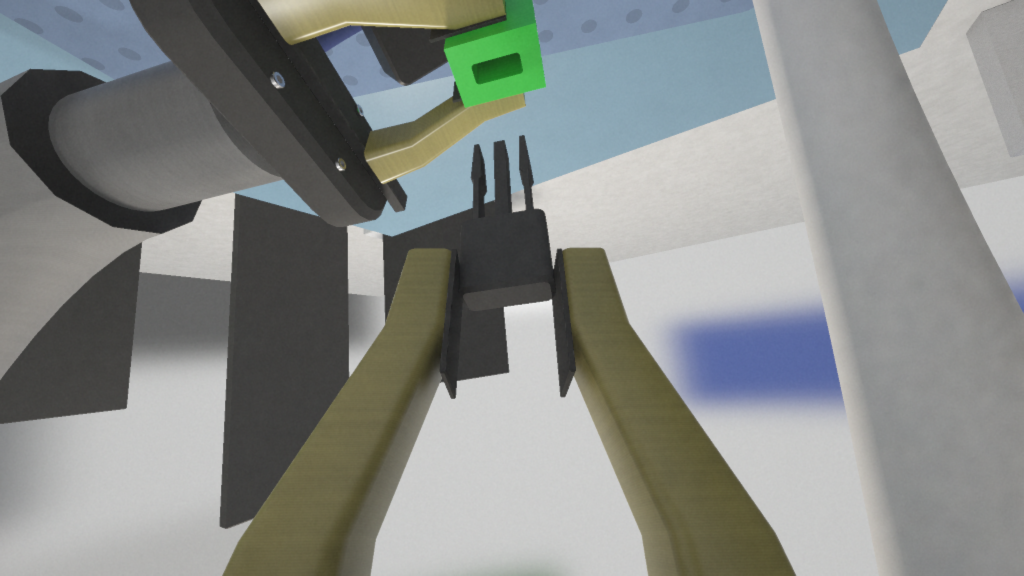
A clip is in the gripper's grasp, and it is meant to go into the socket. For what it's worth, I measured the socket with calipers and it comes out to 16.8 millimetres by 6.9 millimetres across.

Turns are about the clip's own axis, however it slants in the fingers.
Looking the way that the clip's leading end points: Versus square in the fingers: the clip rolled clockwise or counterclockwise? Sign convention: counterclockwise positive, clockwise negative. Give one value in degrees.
11
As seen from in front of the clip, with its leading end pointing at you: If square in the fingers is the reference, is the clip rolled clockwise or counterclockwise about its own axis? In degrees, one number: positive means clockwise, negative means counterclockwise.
11
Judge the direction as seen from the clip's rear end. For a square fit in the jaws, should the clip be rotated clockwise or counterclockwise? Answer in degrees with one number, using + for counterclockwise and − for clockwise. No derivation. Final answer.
-11
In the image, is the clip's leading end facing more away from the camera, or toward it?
away
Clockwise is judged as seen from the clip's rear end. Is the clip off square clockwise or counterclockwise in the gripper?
counterclockwise
